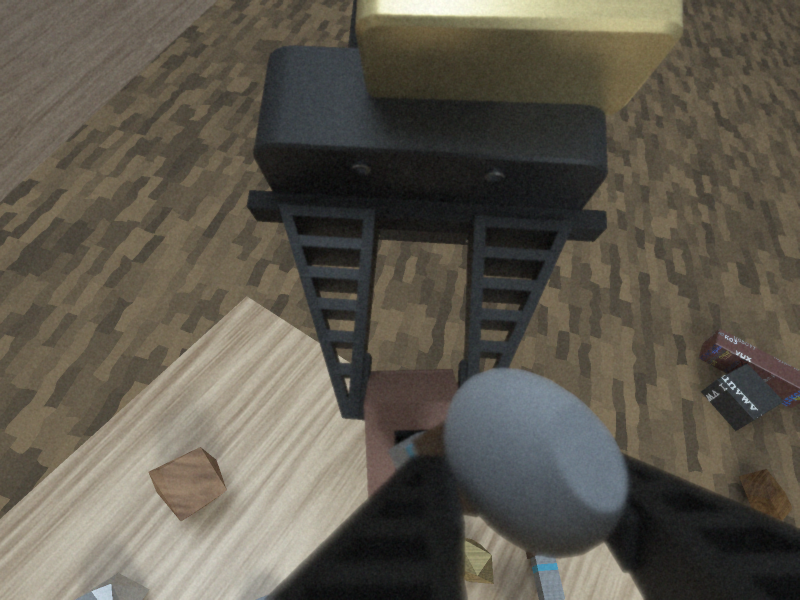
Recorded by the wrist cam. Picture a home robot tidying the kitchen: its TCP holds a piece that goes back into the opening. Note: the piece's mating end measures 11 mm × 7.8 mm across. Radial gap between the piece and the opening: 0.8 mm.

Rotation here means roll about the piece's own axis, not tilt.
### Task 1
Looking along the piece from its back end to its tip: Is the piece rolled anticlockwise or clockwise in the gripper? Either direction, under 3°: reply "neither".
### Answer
Anticlockwise
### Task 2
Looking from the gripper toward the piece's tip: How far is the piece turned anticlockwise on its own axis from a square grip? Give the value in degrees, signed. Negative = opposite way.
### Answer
27
